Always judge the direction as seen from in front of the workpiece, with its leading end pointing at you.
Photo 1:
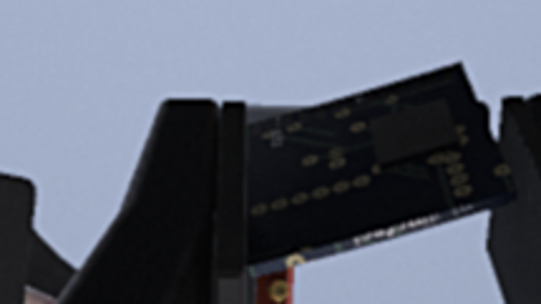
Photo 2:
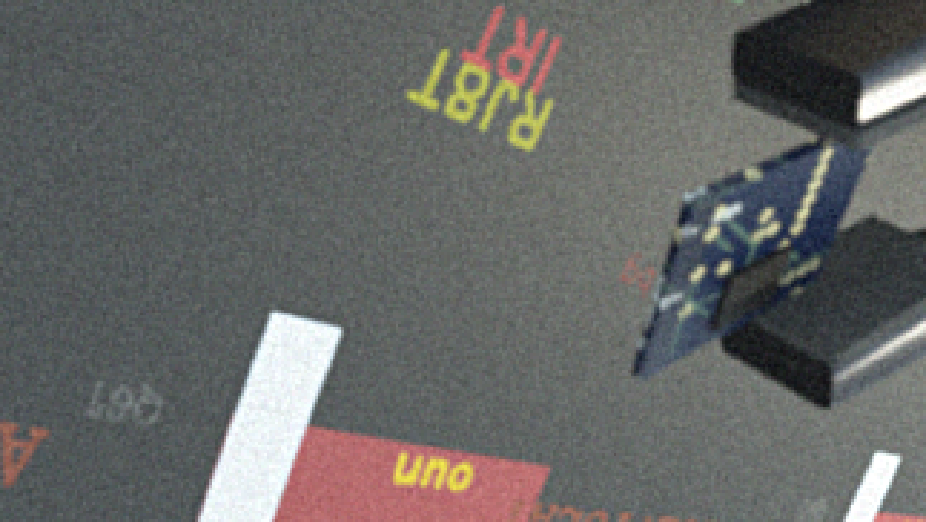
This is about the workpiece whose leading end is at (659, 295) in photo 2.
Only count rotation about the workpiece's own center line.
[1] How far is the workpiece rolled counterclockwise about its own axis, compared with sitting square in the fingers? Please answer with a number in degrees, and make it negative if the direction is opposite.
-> -18
